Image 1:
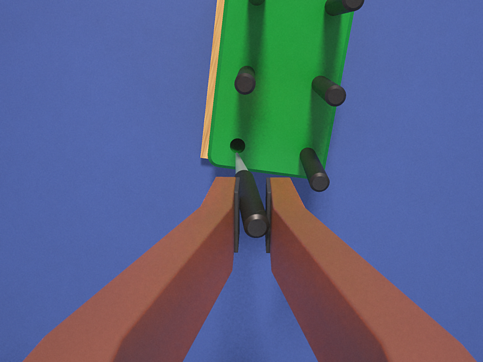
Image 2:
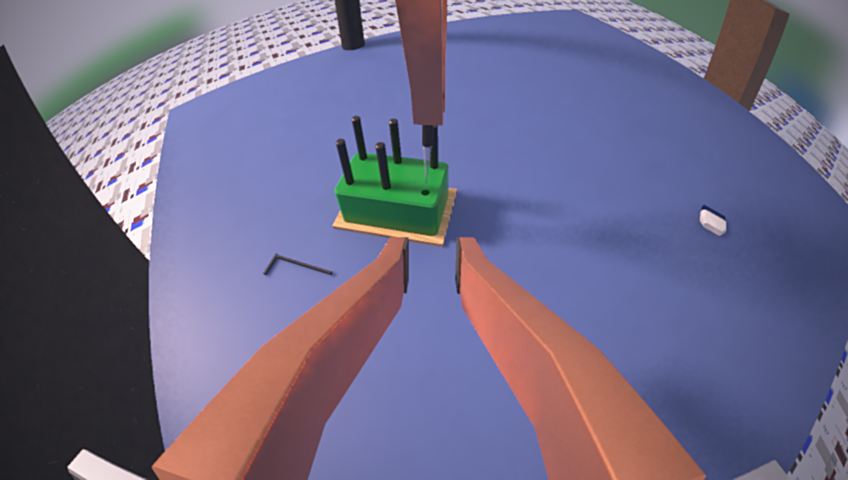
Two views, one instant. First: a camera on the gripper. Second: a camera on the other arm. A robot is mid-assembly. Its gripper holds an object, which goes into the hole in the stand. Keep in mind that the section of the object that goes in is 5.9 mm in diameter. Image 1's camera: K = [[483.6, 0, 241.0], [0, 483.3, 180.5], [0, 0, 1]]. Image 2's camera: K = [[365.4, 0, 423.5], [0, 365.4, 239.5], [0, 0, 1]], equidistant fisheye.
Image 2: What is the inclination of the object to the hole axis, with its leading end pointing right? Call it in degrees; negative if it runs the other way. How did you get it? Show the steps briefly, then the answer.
Leading end at [426, 183]
30 mm back along its center line: [427, 149]
If it were straight, that would be at [425, 152]
The difference has a component of 2.3 px right
At about 1.43 px/mm, that's 2.3 / 1.43 = 1.6 mm
Its rear end leans asin(1.6 / 30) = 3° that way, so its leading end points left
Final answer: -3

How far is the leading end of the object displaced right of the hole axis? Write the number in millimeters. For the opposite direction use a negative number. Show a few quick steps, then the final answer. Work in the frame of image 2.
Leading end at [426, 183], hole at [425, 192]
Gap along the axis ≈ 10.1 mm
Pushed straight in, it lands at [426, 192]
Its miss has a component of 1.5 px right
Scale that way ≈ 1.29 px/mm
Offset = 1.5 / 1.29 = 1.2 mm
Final answer: +1.2

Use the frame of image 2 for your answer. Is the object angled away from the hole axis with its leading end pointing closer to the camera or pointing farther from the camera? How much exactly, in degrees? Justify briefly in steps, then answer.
If it were straight, the object would be seen about 47° from end-on
It's seen about 53° from end-on
Its rear end leans 53 - 47 = 6° farther from the camera, so its leading end points closer to the camera
Final answer: closer, 6°
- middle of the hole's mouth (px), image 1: [237, 145]
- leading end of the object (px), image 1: [236, 153]
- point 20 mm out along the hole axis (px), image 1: [235, 156]
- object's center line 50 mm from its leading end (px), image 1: [248, 194]
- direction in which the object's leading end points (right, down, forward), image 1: [-0.08, -0.33, 0.94]
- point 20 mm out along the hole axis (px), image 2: [424, 173]
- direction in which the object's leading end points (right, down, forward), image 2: [-0.01, 0.69, 0.72]
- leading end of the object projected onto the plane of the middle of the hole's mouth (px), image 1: [237, 148]

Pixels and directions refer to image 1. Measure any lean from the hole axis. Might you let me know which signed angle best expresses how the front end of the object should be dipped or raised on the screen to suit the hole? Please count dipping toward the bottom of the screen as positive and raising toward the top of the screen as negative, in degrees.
+2°
